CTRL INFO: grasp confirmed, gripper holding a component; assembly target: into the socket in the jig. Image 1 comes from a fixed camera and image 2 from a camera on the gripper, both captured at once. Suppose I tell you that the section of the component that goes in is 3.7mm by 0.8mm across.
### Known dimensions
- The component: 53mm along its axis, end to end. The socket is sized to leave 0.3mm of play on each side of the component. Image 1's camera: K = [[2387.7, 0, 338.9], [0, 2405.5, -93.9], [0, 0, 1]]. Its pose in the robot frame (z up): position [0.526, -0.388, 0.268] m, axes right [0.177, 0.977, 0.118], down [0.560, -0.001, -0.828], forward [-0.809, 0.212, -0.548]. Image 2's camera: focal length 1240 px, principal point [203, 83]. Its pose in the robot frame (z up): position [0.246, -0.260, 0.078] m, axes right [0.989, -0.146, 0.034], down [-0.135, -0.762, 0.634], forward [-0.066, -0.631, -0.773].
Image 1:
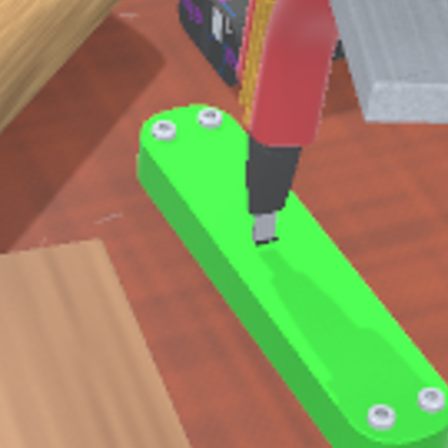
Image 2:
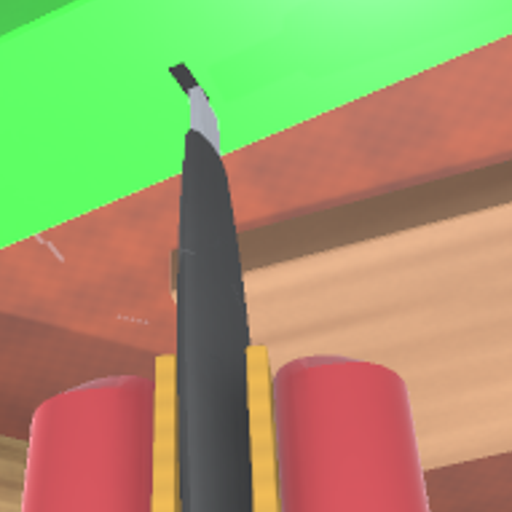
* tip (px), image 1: [262, 238]
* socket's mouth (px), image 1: [266, 240]
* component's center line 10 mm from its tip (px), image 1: [269, 191]
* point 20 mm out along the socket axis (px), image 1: [279, 145]
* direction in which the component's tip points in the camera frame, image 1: [-0.12, 0.83, 0.55]
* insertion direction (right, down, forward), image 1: [-0.12, 0.83, 0.55]
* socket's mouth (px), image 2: [189, 84]
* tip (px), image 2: [203, 104]
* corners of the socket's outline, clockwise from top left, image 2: [167, 68], [183, 61], [211, 100], [195, 107]
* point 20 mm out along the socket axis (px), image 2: [197, 295]
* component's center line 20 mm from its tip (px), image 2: [215, 320]
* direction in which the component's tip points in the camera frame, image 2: [-0.03, -0.63, 0.77]
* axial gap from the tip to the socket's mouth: 1.4 mm
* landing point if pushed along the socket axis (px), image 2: [203, 92]
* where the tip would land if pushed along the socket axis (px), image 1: [261, 244]
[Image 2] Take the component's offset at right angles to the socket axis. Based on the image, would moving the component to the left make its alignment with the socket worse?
No
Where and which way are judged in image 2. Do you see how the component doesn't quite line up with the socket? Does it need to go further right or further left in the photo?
It needs to go further left.
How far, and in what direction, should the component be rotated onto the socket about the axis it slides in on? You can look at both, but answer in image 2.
7 degrees counterclockwise
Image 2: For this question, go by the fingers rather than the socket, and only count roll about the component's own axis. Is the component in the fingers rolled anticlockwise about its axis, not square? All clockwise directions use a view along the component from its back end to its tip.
yes
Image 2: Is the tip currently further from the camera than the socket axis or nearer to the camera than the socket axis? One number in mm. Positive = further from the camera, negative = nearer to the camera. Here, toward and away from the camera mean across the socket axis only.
+0.8
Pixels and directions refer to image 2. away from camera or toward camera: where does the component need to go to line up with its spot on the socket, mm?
toward camera, 0.8 mm
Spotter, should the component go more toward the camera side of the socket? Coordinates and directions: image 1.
No
